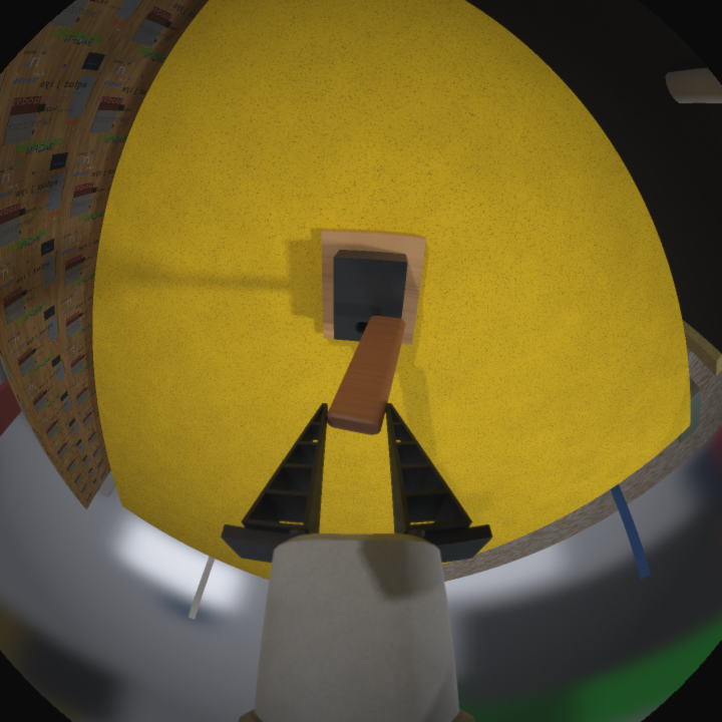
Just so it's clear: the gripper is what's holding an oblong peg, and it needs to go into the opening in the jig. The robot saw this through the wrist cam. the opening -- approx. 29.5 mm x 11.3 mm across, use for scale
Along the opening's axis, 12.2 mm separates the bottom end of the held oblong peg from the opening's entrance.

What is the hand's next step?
Tilt the oblong peg's back end 8 degrees right and 3 degrees to the near side, pivoting on its tip. Move the oblong peg 12.2 mm left and 13.8 mm to the far side. Then guide it straight in.
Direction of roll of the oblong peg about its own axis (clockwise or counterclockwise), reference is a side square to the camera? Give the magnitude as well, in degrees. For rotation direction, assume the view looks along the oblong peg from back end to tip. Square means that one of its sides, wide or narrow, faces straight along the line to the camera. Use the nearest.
counterclockwise, 13 degrees
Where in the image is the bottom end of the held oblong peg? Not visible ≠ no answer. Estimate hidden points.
(387, 322)
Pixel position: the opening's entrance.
(372, 329)
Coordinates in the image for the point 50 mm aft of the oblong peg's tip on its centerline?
(375, 358)
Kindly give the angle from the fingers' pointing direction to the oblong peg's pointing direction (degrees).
15 degrees
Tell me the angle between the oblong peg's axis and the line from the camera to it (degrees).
30 degrees
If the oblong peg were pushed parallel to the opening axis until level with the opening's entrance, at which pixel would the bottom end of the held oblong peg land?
(387, 315)
